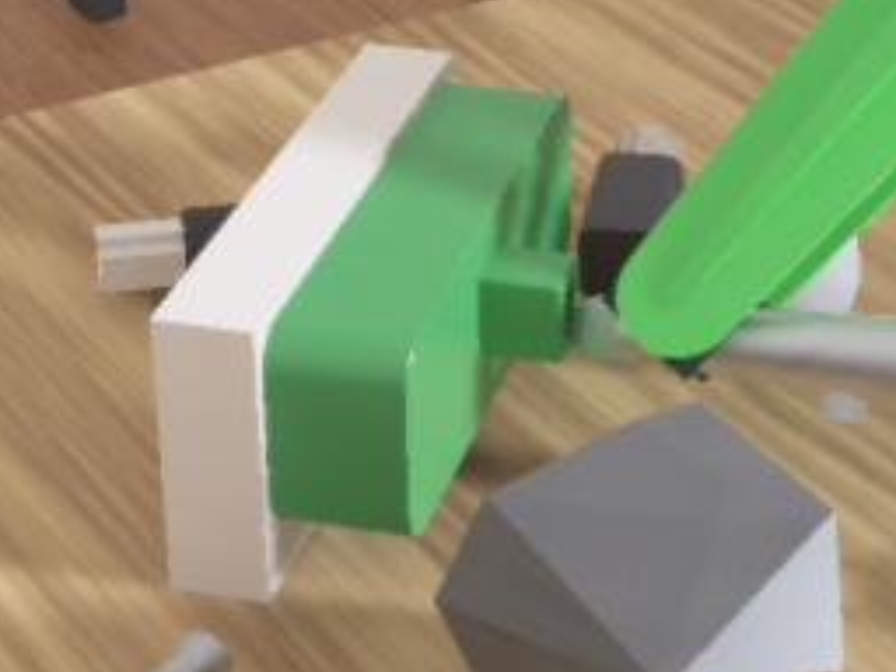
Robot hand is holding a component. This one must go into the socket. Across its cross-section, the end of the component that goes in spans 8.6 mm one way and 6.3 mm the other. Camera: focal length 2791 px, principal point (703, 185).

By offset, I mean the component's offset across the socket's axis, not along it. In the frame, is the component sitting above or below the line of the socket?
Below
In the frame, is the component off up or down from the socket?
down
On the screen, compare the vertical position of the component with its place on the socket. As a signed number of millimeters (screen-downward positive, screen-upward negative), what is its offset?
+2 mm
